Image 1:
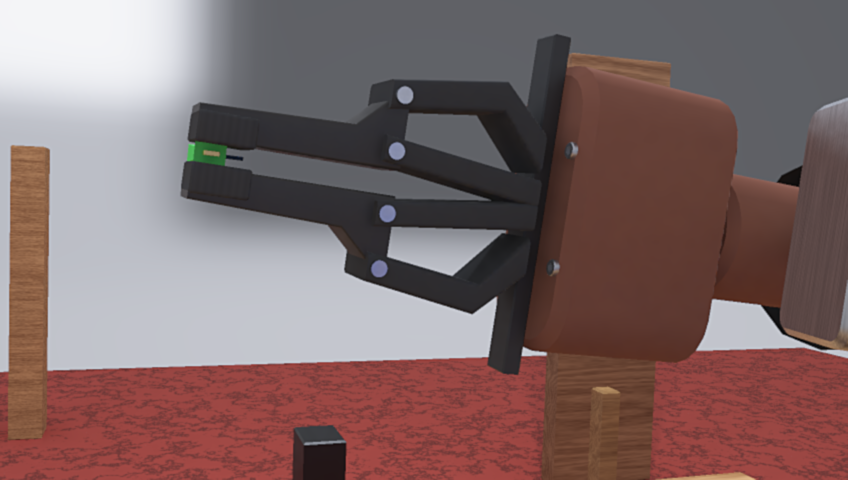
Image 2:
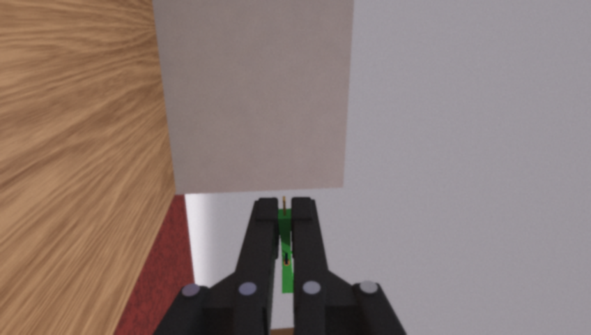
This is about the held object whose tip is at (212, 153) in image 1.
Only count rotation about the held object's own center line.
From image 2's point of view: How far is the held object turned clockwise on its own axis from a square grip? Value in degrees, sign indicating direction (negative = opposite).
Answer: -2

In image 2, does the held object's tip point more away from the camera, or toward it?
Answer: toward
